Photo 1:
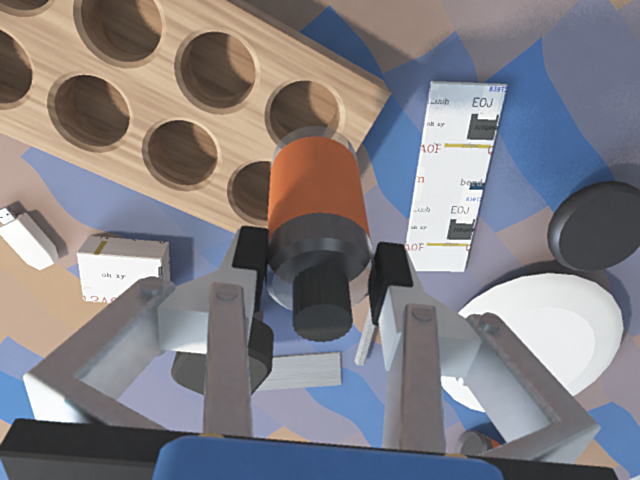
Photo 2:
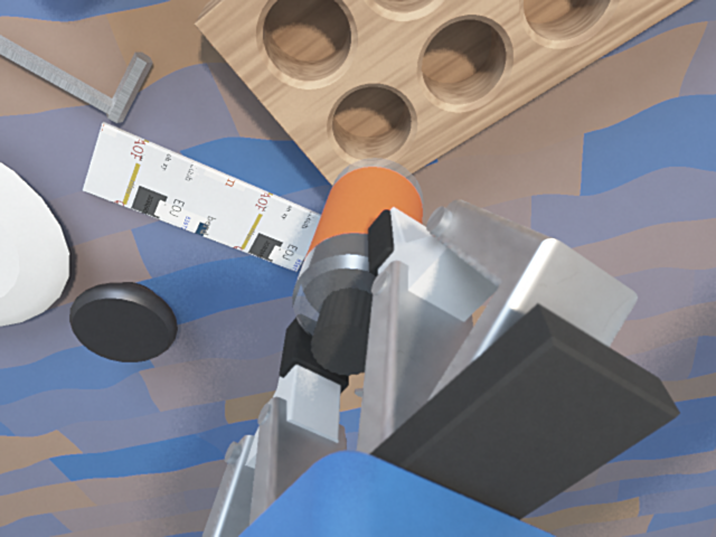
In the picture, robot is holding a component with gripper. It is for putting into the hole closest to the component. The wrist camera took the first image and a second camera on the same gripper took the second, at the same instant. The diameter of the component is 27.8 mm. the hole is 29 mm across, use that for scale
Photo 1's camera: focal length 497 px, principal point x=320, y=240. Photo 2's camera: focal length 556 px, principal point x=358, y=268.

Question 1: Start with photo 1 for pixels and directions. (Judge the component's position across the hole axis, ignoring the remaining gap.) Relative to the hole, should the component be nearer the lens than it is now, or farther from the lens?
Nearer
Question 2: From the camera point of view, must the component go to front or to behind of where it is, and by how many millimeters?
To front, 1 mm
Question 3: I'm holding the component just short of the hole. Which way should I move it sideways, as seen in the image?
Left.
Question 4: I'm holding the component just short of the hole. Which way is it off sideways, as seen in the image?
Right.
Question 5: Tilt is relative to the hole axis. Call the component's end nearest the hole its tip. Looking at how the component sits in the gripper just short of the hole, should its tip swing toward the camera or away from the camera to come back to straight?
Its tip should swing 12° away from the camera.
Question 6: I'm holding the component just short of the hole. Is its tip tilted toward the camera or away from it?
Toward the camera.
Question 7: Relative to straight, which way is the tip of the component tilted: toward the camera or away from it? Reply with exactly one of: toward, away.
toward
